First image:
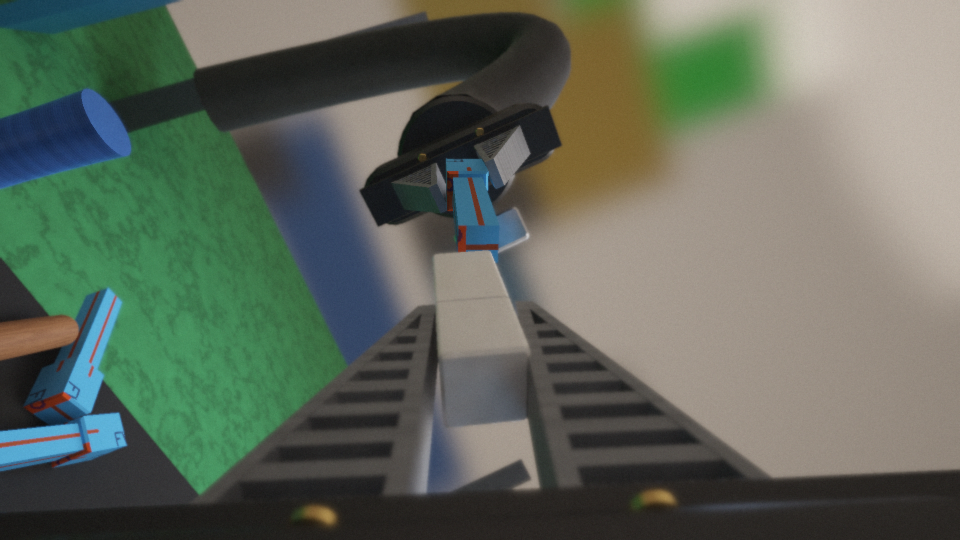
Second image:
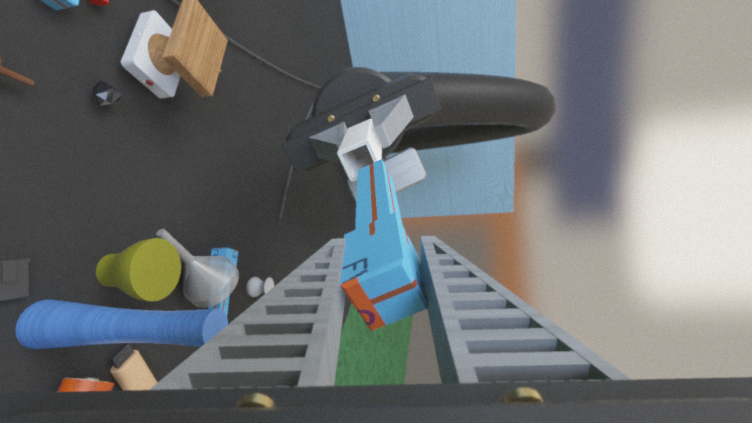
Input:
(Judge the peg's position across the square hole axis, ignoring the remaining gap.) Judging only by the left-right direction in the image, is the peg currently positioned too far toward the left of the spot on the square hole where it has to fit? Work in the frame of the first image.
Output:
No
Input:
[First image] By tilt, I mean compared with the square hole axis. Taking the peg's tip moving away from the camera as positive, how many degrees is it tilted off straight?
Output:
2.5°
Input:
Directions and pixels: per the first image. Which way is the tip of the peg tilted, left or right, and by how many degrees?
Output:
Left, 2.6 degrees
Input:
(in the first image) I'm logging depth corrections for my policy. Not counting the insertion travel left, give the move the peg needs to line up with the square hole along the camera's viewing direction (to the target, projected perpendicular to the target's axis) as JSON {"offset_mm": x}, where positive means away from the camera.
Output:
{"offset_mm": 6}
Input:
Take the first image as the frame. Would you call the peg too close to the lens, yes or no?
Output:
Yes
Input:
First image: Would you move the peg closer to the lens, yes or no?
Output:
No
